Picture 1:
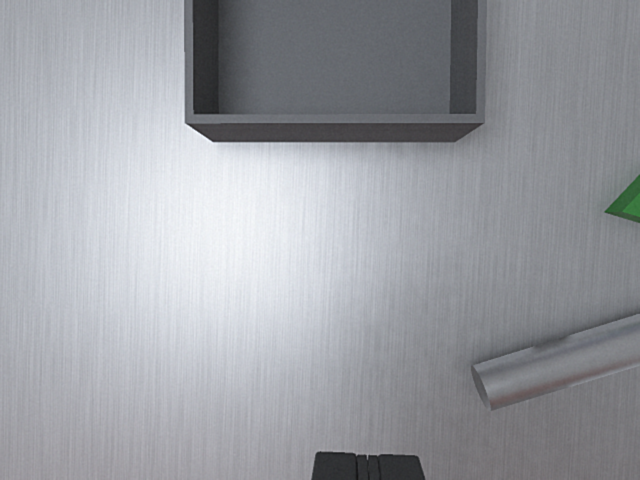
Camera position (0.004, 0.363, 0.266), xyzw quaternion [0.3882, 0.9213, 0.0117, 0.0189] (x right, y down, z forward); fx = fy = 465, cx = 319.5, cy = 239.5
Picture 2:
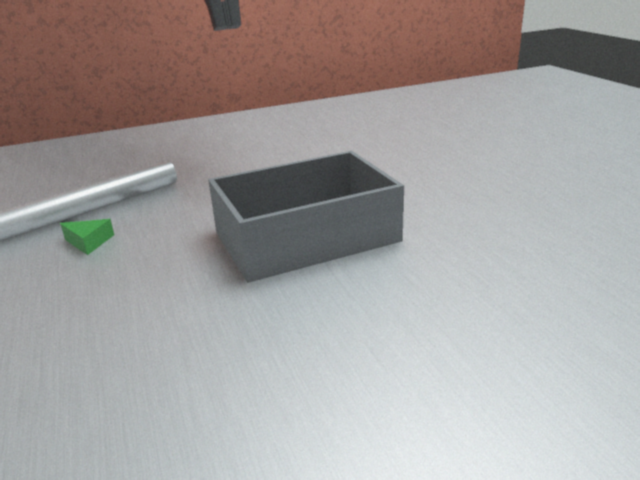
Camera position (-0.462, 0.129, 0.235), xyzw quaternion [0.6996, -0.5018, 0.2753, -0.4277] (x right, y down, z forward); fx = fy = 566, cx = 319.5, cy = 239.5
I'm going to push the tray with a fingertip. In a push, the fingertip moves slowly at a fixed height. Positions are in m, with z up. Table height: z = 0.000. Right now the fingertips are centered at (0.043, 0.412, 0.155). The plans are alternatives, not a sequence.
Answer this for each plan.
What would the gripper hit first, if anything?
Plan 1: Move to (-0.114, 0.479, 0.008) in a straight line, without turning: The triangular plastic block
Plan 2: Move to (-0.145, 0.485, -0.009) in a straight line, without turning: The triangular plastic block
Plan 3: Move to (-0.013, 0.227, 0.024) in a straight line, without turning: The tray
